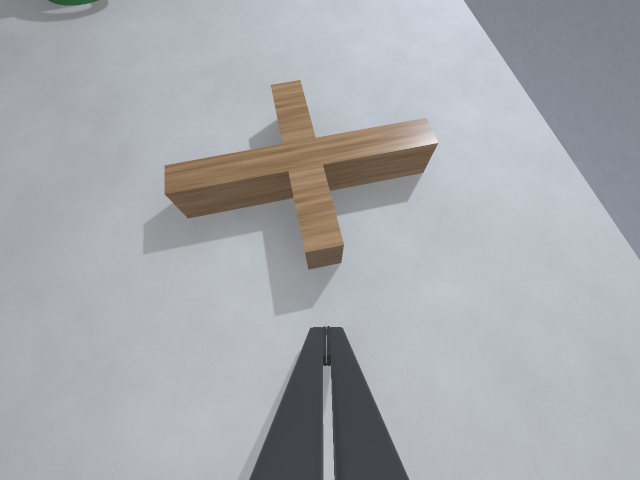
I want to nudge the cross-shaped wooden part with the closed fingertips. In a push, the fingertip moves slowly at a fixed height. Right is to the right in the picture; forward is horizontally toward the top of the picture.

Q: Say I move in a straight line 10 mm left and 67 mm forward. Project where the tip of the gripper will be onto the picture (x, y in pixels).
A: (307, 212)

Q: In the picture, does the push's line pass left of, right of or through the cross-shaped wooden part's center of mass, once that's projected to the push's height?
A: Through it

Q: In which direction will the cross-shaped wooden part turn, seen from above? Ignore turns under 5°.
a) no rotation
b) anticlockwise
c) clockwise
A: a
